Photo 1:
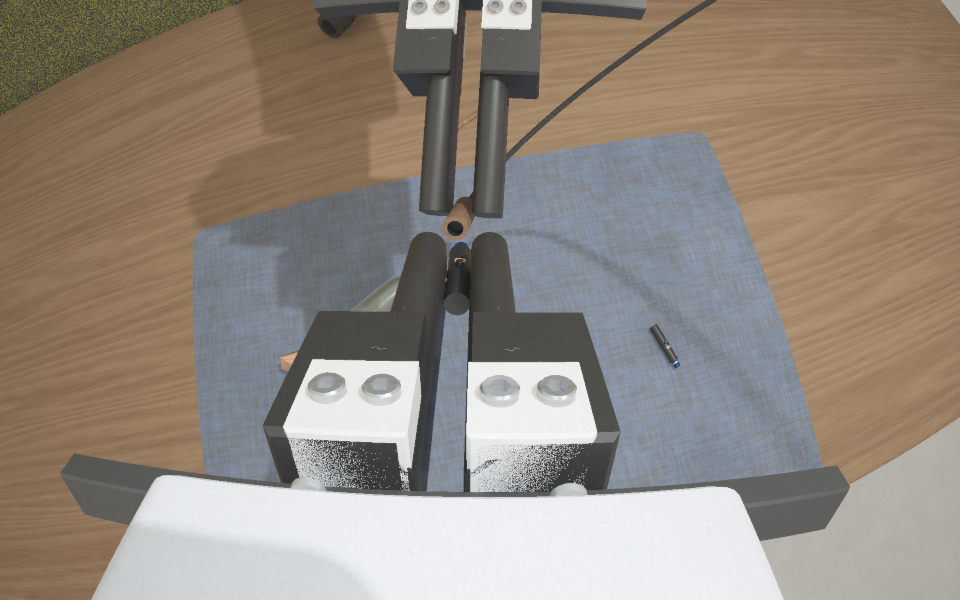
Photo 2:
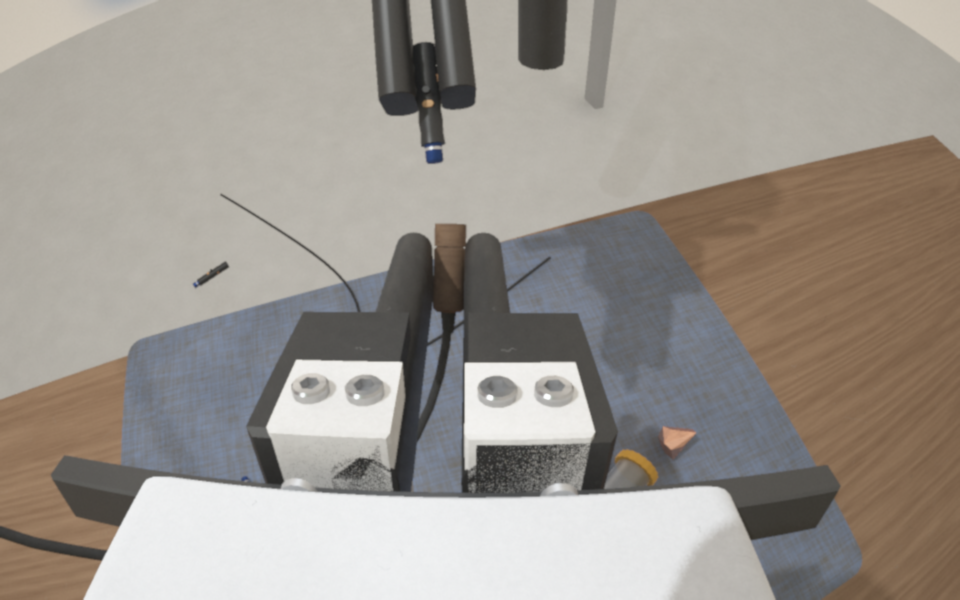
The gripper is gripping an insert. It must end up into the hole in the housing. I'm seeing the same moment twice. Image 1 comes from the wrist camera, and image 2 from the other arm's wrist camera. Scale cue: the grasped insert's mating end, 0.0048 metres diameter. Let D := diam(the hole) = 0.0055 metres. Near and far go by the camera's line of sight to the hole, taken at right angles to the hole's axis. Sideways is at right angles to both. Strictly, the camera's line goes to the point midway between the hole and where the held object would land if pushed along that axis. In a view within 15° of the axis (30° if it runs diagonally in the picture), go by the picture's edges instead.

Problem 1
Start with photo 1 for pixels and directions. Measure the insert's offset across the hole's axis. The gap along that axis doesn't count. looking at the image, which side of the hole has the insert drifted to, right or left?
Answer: right
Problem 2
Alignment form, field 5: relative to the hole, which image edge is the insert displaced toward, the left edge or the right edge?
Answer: Right edge
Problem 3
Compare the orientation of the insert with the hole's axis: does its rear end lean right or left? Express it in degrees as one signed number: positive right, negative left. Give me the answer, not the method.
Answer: 7
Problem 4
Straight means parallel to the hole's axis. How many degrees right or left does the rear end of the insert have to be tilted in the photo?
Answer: 7° left.
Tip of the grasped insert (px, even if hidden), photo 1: [461, 248]
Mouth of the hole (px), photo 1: [455, 228]
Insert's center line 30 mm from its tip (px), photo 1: [457, 294]
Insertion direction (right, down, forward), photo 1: [0.14, -0.46, 0.88]
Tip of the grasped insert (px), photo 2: [434, 162]
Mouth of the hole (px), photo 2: [450, 224]
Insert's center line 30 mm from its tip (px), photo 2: [425, 62]
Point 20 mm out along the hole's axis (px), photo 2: [453, 152]
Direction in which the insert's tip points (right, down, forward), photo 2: [0.11, 0.99, 0.09]
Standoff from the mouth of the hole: 17 mm
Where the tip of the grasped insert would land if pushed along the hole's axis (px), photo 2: [432, 223]
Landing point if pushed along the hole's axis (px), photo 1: [469, 229]
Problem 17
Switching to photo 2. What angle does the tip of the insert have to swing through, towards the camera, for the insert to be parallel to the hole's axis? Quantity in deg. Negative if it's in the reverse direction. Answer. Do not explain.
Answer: -1
